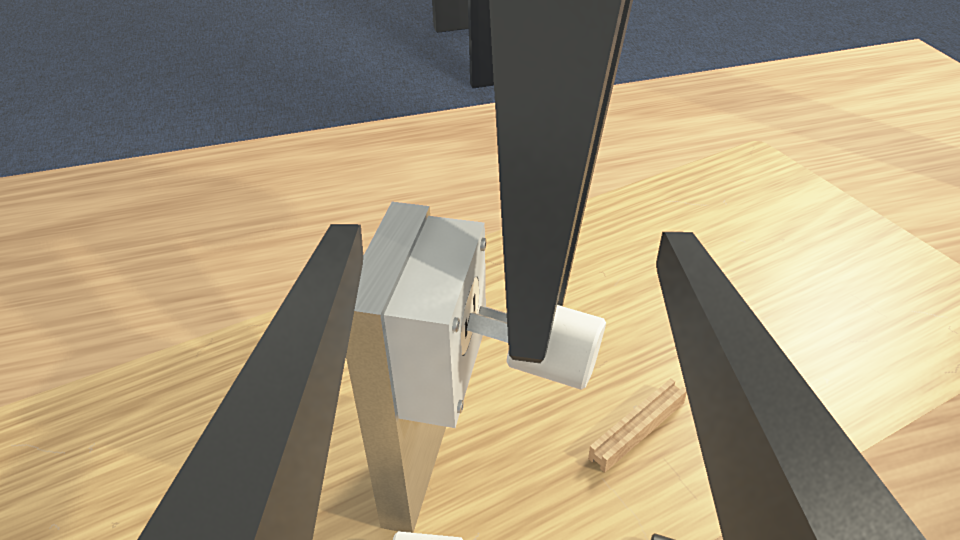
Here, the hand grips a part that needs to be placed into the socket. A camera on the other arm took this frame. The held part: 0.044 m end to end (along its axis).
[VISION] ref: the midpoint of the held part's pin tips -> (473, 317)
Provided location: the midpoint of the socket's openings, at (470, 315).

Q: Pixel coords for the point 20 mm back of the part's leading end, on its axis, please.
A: (527, 333)
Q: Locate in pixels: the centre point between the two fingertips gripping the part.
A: (534, 346)
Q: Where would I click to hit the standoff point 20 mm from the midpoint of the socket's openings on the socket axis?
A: (526, 323)
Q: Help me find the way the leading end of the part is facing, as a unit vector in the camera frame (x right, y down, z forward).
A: [-0.94, -0.27, 0.23]
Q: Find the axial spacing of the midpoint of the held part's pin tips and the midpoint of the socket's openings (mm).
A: 1.1
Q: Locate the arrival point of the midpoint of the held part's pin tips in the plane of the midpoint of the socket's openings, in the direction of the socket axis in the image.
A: (470, 316)
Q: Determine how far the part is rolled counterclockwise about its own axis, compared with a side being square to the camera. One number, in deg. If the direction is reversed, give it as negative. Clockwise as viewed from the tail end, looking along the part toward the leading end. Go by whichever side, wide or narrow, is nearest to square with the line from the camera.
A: +16
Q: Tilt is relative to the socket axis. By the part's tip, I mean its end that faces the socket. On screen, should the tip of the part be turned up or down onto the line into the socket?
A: down
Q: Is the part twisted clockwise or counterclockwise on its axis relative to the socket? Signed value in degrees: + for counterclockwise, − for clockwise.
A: -32
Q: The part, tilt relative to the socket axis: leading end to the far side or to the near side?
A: Far side
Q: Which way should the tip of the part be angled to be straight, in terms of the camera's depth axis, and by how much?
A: Toward the camera, 3°
